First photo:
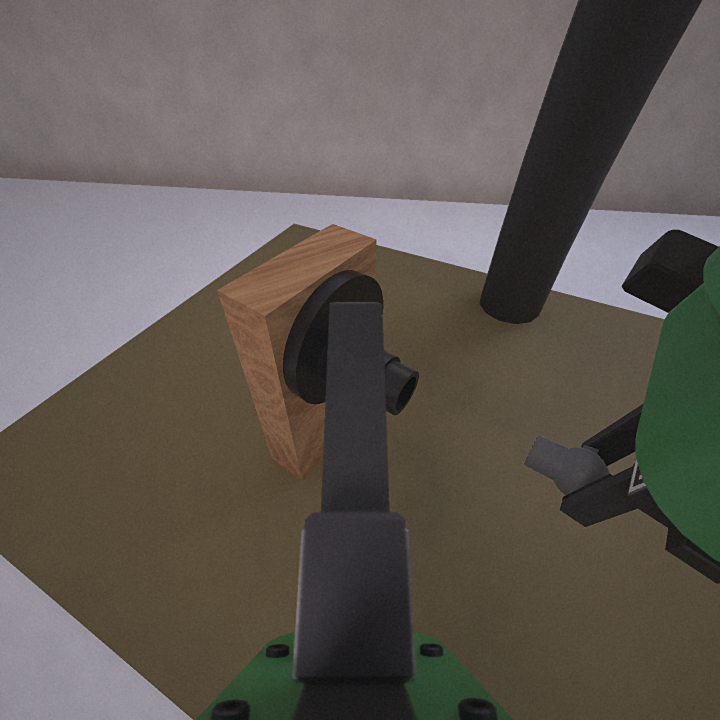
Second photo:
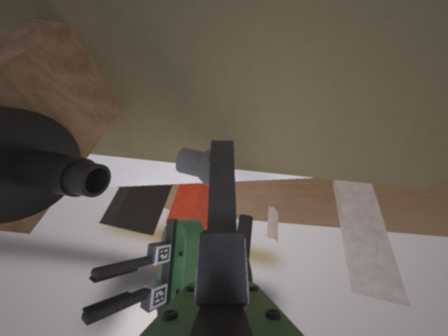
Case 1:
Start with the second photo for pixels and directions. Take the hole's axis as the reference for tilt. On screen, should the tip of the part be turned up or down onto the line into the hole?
down
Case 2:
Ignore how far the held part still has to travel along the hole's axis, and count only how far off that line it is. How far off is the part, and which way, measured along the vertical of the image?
23.8 mm toward the top
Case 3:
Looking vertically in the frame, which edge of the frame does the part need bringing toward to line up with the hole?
The bottom edge
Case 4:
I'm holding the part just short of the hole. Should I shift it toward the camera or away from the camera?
I should shift it away from the camera.
